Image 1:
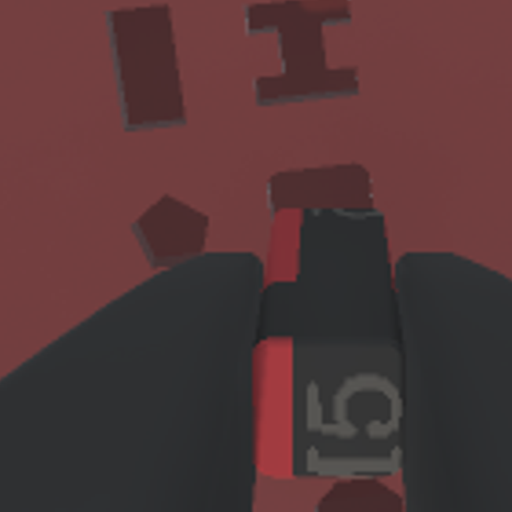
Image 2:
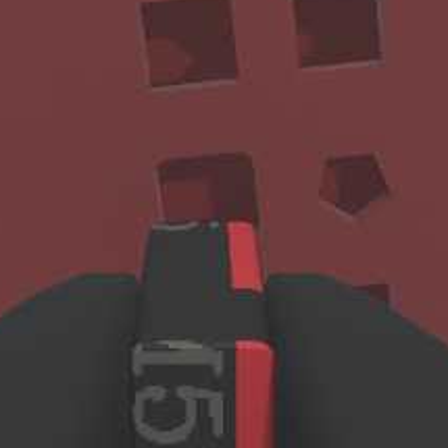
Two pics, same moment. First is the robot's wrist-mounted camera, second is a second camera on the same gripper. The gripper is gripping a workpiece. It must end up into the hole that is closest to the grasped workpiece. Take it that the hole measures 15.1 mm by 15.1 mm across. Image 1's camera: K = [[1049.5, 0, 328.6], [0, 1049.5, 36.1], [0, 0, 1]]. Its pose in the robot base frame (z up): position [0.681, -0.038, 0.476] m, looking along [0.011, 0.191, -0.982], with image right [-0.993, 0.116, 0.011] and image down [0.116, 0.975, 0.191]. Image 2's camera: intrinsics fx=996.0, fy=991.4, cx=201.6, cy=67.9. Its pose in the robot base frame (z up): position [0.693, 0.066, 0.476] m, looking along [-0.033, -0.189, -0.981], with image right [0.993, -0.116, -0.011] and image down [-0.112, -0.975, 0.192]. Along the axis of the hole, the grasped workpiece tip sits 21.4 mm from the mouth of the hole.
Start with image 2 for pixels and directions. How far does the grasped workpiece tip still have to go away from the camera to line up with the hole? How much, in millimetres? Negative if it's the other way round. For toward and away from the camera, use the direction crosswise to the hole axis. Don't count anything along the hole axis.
-2
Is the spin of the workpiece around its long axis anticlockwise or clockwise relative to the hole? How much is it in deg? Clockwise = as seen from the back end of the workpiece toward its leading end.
clockwise, 7°
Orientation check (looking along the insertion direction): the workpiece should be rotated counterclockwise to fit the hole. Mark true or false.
True
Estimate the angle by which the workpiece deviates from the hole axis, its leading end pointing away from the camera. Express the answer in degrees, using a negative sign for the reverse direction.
0
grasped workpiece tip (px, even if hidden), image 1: (329, 260)
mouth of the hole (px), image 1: (322, 216)
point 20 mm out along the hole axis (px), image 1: (323, 272)
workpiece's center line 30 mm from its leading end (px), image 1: (329, 382)
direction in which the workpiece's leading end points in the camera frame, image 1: [0.00, -0.19, 0.98]
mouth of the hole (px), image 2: (208, 202)
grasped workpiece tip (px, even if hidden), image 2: (202, 271)
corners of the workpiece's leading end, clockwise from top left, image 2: (151, 223), (252, 223), (251, 317), (152, 317)
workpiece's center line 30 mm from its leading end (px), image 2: (202, 384)
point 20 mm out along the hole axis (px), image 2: (207, 251)
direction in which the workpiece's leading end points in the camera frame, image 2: [0.00, -0.19, 0.98]
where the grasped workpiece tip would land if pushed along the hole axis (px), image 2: (203, 216)
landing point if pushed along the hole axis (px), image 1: (327, 201)
